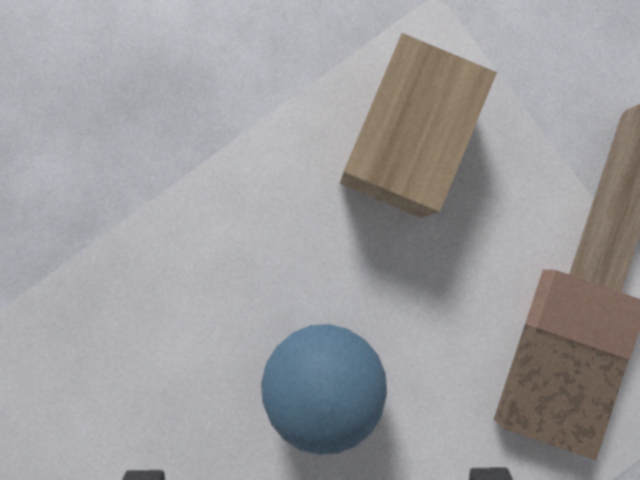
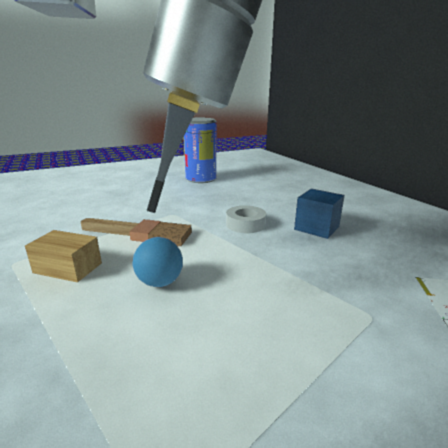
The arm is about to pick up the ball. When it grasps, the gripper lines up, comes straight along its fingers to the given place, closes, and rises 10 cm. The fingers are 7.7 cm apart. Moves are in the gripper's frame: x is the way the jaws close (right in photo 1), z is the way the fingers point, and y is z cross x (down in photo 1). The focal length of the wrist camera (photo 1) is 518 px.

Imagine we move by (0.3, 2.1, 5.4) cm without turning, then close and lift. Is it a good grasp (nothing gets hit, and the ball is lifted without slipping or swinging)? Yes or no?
No

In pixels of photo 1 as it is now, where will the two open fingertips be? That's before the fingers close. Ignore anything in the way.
(221, 415) and (431, 414)

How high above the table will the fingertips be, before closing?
4.2 cm

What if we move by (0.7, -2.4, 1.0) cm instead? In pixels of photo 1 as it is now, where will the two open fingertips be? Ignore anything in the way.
(194, 375) and (492, 373)

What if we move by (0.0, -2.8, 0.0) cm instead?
(155, 385) and (478, 383)

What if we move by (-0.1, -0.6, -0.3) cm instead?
(156, 469) and (468, 467)
